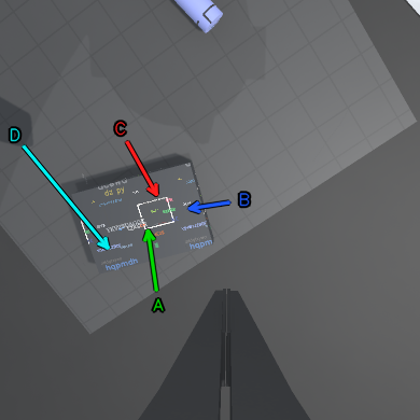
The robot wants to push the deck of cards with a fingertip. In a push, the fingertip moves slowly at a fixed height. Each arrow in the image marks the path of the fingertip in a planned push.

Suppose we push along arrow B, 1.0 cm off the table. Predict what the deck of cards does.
It slides along with almost no turn.

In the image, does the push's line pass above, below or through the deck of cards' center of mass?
Through it

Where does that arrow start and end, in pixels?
From [228, 202] to [190, 208]
